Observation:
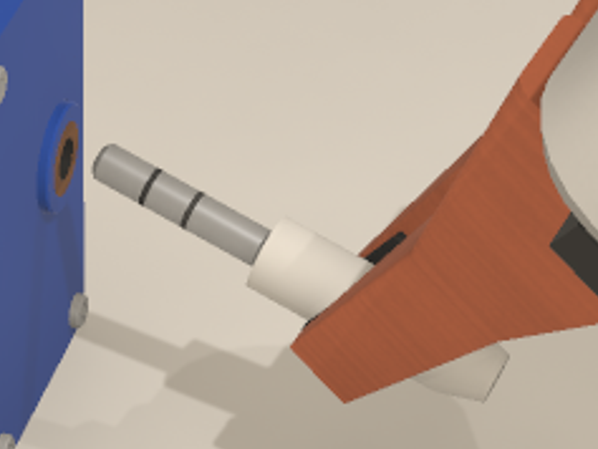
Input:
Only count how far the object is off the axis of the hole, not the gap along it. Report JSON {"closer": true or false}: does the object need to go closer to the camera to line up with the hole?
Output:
{"closer": false}
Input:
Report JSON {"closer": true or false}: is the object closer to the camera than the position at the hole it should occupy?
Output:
{"closer": true}
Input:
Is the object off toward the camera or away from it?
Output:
toward
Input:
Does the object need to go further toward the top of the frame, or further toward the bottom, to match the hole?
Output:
Further toward the bottom
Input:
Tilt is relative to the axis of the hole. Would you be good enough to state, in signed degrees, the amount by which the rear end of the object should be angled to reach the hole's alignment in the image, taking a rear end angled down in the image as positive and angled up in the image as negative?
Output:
-18°
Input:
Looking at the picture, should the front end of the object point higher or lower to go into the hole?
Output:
lower
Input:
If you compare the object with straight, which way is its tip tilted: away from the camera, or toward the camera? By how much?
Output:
Toward the camera, 2 degrees
